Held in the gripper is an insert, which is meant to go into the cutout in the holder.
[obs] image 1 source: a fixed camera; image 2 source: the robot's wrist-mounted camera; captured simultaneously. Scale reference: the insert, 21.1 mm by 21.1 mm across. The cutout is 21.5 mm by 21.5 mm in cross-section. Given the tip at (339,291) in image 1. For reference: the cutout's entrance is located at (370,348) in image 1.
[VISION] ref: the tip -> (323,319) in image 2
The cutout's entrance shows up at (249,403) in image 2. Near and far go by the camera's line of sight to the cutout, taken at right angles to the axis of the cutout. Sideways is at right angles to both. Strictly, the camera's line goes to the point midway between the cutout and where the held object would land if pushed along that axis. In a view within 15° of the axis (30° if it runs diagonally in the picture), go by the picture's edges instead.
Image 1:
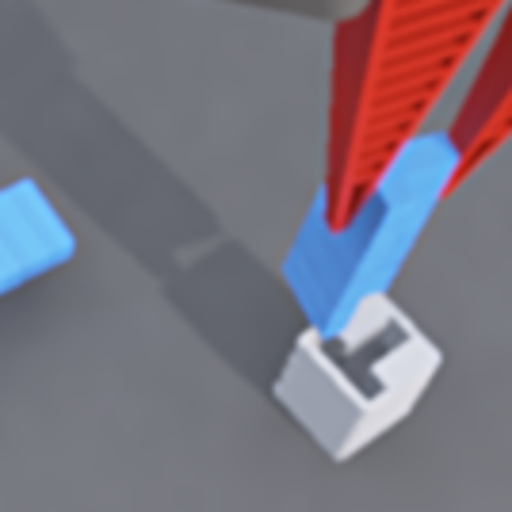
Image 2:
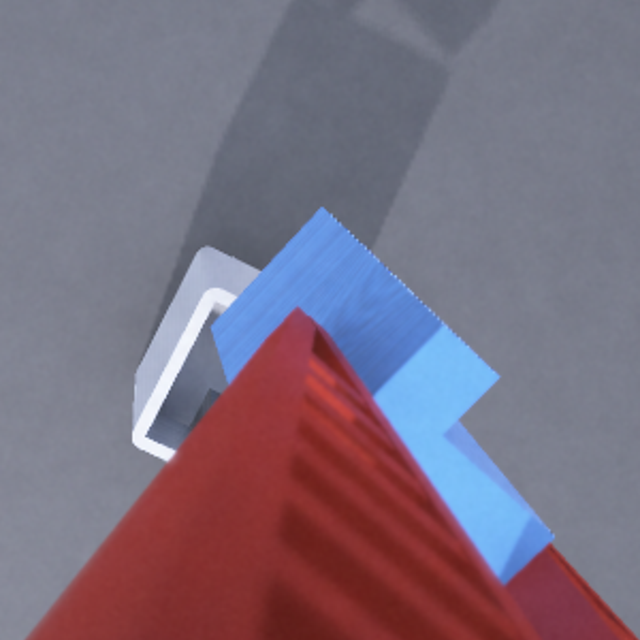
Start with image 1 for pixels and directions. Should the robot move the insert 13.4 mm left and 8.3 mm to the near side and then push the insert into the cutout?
No. That move goes the wrong way. Tilt the insert's rear end 2° to the near side, pivoting on its tip. Twist it 16° counterclockwise, as seen from its rear end. Move the insert 13.4 mm right and 8.3 mm to the near side. Then slide it straight in.
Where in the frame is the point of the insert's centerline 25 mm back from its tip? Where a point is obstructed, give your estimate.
(368,236)
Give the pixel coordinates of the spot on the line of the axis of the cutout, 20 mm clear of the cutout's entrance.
(393,309)
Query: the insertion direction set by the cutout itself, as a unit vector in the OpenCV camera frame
[-0.03, 0.37, 0.93]
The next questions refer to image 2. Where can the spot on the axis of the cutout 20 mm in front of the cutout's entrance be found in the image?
(261,456)
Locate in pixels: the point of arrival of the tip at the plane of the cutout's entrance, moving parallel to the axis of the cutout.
(320,312)
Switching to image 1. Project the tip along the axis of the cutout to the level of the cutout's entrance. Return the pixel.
(335,298)
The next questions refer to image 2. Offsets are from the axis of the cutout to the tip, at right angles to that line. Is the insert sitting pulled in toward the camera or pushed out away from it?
Pulled in toward the camera, 8.9 mm.
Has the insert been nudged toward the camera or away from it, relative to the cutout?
Toward it
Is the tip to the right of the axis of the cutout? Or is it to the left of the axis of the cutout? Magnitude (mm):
13.0 mm right
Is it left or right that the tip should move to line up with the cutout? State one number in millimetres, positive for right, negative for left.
-13.0
